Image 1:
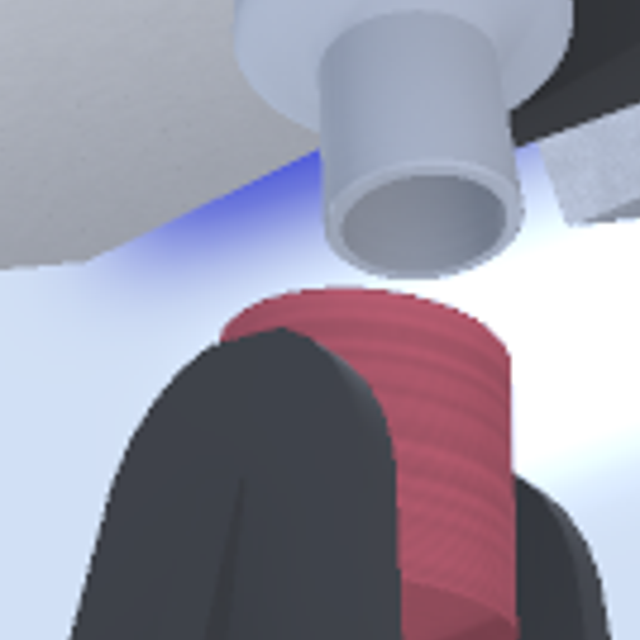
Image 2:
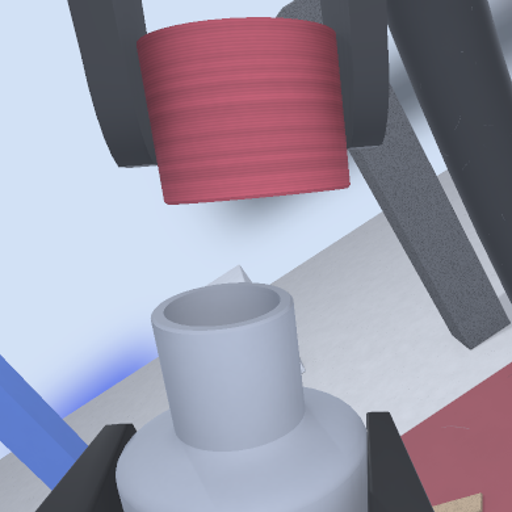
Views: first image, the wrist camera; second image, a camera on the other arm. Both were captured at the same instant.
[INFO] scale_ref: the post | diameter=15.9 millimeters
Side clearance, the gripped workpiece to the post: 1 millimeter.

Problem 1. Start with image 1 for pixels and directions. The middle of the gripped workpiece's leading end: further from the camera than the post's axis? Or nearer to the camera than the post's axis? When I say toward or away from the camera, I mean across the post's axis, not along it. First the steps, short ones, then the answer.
Image 1: leading end at (364, 353), post at (424, 225)
Image 2: leading end at (259, 195), post at (223, 304)
Let g be the gap along the axis, d the offset away from image 1's camera, and s the offset to the right in image 1
s ≈ -5.2 mm
In image 1 it looks 7.7 mm out along the axis: 0.85 g + 0.53 d + 0.01 s = 7.7
In image 2 it looks 5.8 mm across the axis (right is positive): -0.81 d - 0.59 s = 5.8
Solving: g = 11.2 mm, d = -3.4 mm
Final answer: nearer
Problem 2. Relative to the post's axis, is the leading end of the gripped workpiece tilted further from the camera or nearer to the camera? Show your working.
If it were straight, the gripped workpiece would be seen about 62° from end-on
It's seen about 68° from end-on
Its tail end leans 68 - 62 = 6° further from the camera, so its leading end points nearer to the camera
Final answer: nearer
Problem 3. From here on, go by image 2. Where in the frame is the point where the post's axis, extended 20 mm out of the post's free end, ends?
(193, 117)
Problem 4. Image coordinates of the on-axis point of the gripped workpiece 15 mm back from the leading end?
(239, 48)
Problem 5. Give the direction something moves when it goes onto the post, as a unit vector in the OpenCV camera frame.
[0.04, 0.90, 0.43]
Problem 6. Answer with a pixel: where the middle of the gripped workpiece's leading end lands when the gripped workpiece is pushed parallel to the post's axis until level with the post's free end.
(271, 291)
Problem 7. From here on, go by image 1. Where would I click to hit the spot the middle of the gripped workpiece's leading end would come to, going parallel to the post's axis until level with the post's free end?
(356, 205)
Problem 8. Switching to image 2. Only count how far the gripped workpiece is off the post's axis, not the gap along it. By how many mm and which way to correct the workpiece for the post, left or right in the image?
5.7 mm left
